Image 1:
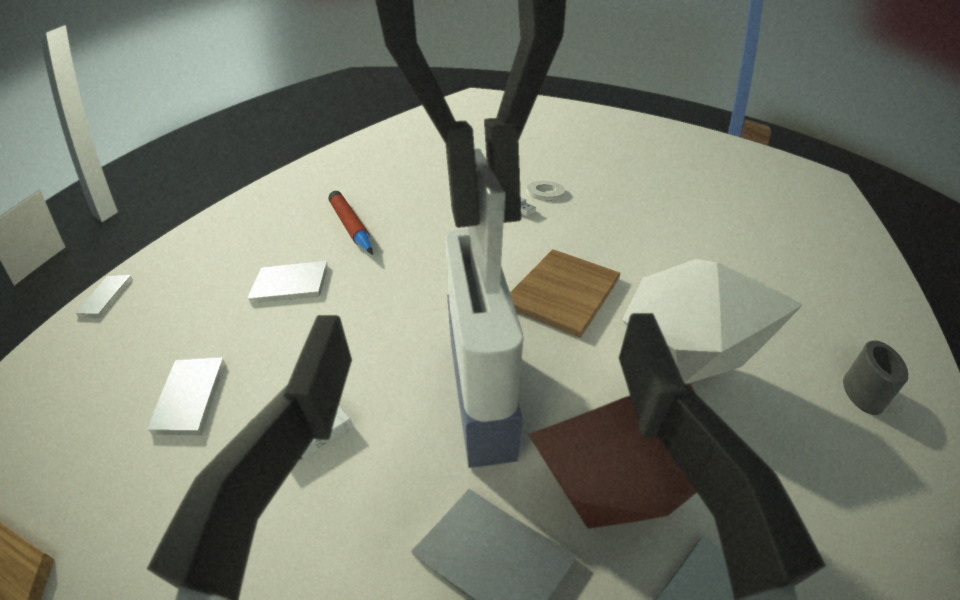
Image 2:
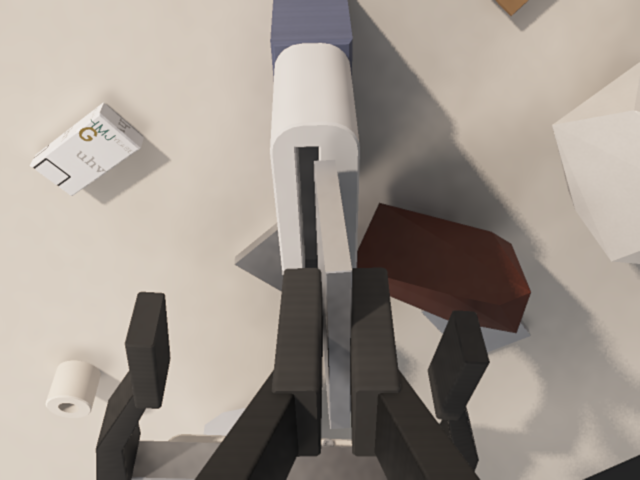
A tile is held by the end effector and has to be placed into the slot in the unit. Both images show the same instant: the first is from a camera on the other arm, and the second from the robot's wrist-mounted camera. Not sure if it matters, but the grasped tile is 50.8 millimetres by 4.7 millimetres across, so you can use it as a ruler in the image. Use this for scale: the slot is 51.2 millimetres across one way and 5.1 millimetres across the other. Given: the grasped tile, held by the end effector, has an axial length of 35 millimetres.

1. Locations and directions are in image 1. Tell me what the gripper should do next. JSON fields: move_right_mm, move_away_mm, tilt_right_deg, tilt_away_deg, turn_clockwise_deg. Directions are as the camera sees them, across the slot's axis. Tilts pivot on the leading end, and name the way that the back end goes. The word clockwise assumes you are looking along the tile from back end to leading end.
{"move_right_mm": -3.7, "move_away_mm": -0.2, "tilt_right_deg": -2, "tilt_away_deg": -4, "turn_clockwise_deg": 0}
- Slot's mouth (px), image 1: [471, 269]
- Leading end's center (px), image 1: [481, 256]
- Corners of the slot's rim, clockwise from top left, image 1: [458, 236], [470, 235], [488, 311], [473, 312]
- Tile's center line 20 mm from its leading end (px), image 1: [482, 207]
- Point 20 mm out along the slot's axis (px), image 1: [470, 223]
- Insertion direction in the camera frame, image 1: [0.01, 0.78, 0.63]
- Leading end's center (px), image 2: [326, 246]
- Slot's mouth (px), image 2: [311, 230]
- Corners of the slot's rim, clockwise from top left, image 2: [295, 148], [318, 147], [323, 295], [305, 295]
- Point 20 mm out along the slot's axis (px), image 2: [312, 291]
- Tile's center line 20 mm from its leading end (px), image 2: [333, 306]
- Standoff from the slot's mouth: 6 mm
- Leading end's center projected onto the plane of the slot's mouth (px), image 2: [326, 230]
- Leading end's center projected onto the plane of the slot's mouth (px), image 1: [481, 268]
